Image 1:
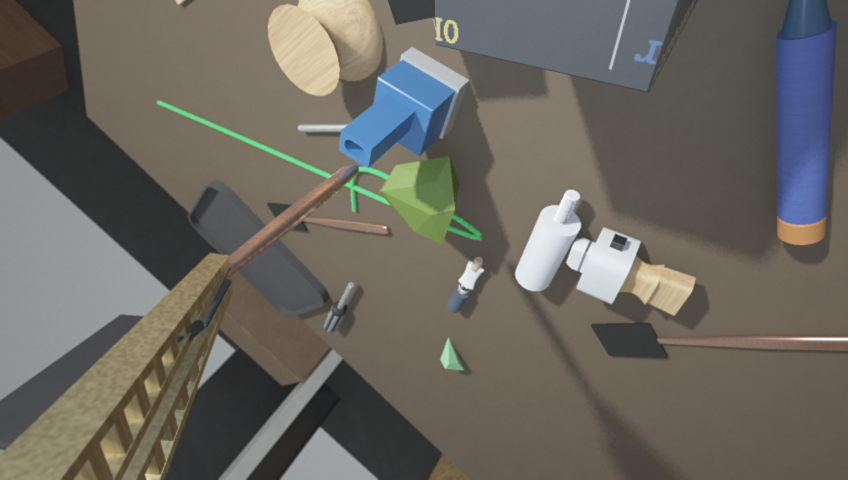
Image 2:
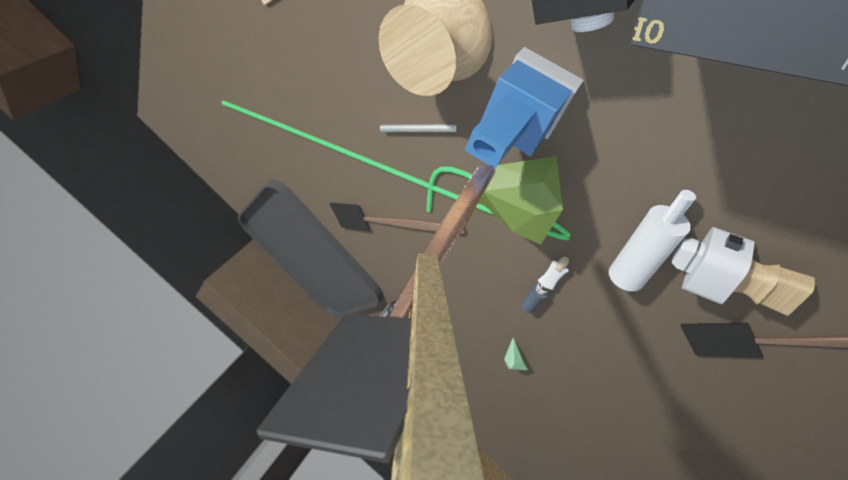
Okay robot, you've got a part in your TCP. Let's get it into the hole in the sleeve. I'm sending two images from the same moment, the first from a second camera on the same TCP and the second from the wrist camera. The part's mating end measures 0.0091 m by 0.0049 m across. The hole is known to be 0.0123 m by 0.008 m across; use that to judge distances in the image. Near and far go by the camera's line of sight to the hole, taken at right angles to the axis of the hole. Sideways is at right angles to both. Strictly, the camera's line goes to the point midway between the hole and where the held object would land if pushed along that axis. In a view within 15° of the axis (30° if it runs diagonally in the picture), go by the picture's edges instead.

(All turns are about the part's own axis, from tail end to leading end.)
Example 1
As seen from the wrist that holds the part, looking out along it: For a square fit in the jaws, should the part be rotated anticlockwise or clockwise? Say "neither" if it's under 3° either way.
Clockwise
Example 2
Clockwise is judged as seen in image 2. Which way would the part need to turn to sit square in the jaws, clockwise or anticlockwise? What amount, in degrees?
Clockwise, 22°
